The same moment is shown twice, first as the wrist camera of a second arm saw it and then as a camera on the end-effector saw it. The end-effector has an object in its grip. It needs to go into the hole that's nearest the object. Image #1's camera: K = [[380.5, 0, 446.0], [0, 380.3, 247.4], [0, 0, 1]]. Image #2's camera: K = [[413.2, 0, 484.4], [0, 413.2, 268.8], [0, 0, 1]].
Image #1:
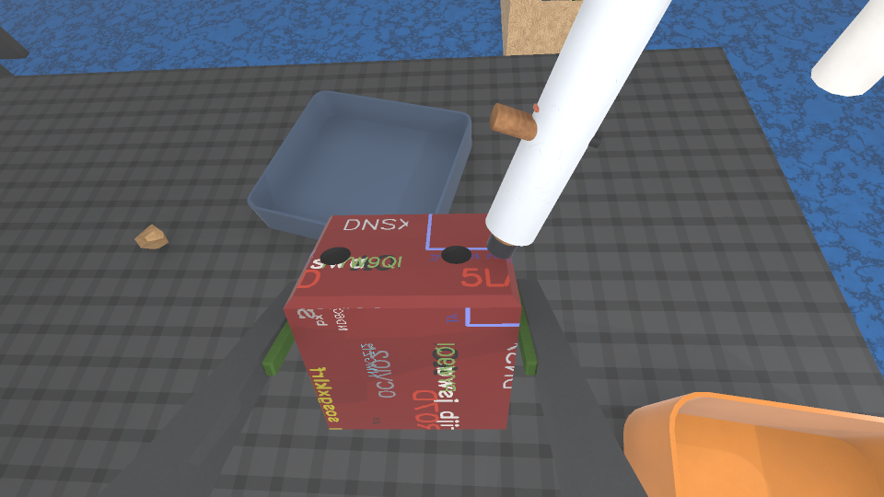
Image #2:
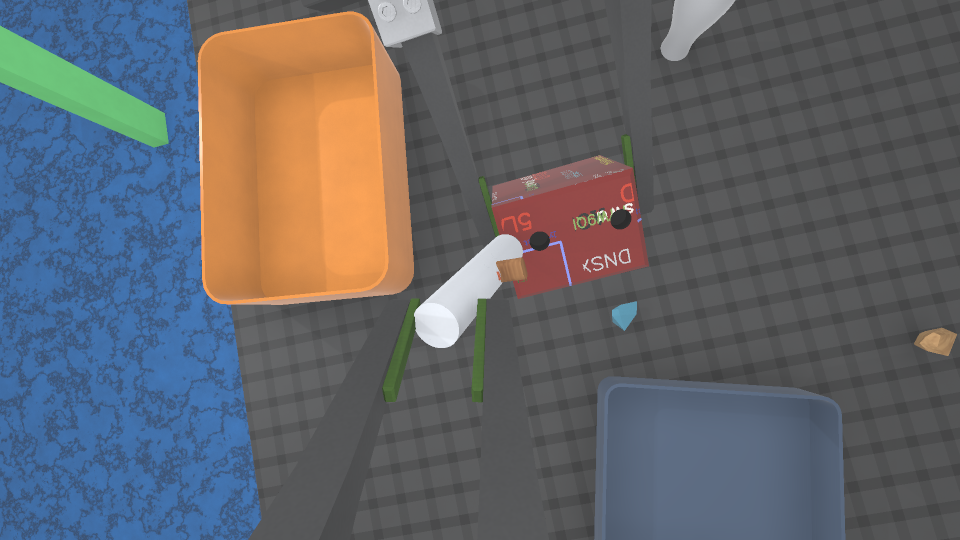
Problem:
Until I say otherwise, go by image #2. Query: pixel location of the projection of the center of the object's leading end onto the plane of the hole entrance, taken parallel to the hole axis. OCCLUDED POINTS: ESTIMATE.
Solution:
(511, 242)
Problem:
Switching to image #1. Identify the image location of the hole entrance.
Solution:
(456, 254)
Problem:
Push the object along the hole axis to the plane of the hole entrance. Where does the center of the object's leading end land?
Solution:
(498, 259)
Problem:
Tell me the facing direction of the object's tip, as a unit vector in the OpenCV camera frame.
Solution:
[-0.29, 0.73, 0.61]
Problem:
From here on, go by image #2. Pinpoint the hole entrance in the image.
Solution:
(539, 241)
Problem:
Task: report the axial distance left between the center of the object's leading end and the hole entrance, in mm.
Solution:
3.2 mm
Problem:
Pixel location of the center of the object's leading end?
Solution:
(511, 244)
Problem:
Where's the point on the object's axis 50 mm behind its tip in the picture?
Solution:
(460, 299)
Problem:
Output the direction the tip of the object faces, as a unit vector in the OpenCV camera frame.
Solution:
[0.34, -0.35, 0.87]
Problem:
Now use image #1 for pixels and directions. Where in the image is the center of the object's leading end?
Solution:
(499, 249)
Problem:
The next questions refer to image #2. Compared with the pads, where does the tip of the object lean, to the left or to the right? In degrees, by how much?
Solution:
right, 19 deg
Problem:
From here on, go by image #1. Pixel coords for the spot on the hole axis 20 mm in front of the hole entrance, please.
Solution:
(455, 184)
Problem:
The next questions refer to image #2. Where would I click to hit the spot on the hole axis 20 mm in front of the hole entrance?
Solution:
(545, 257)
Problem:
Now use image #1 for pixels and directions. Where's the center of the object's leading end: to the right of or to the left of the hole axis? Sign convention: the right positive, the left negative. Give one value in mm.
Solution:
10.8
